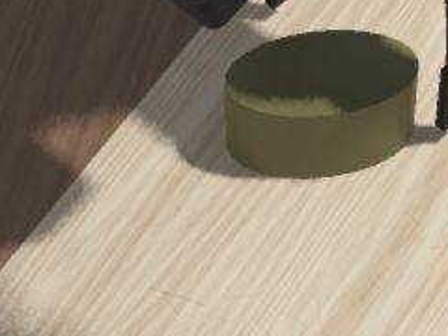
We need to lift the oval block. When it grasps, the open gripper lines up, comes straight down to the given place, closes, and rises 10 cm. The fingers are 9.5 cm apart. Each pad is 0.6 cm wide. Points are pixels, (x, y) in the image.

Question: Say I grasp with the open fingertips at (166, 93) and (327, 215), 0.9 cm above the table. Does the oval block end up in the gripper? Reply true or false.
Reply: false
